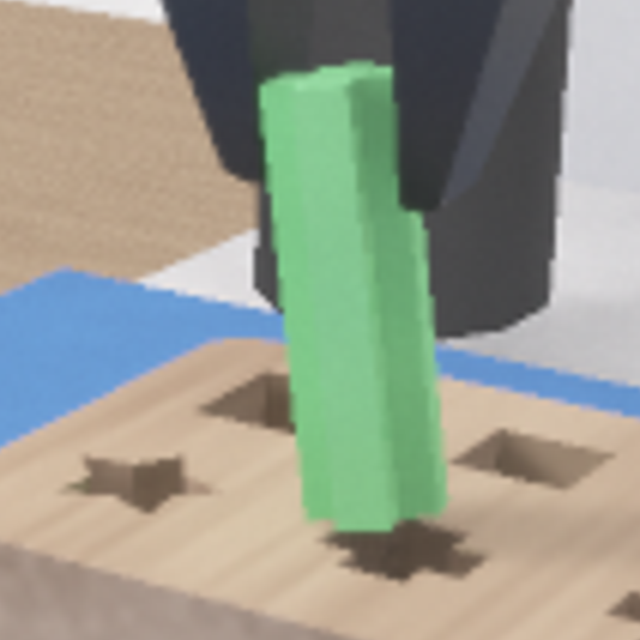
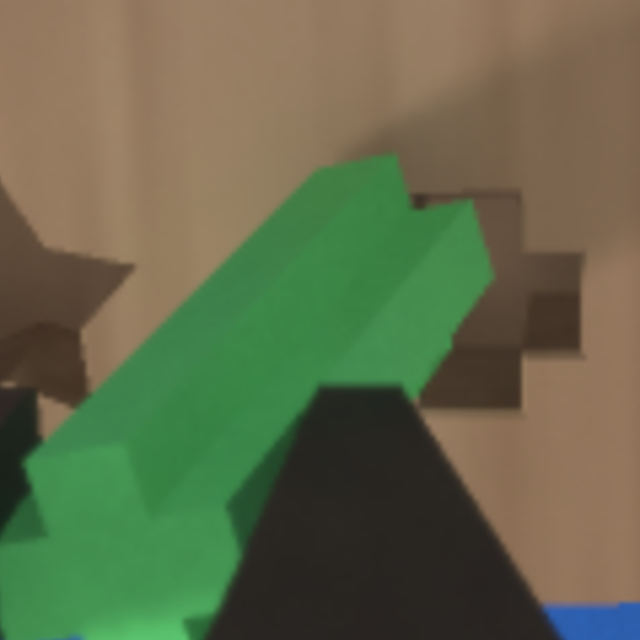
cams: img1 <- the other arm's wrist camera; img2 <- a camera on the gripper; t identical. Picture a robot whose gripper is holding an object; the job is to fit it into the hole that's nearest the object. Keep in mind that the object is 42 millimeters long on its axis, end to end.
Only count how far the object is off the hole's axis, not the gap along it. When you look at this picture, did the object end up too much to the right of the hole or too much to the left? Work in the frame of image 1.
left
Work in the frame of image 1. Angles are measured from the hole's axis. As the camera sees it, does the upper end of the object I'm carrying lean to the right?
No
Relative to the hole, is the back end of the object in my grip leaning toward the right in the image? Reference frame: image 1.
No
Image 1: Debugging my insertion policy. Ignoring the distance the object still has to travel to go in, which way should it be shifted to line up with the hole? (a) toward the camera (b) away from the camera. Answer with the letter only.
a
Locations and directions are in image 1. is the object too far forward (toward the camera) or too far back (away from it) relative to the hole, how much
too far back, 5 mm
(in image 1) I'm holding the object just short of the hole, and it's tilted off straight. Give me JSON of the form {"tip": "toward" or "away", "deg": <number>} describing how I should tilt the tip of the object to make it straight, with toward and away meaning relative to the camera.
{"tip": "away", "deg": 4}
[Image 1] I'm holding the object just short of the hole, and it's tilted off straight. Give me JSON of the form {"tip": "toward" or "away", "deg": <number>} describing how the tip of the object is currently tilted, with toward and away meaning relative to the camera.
{"tip": "toward", "deg": 4}
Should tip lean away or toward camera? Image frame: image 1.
away
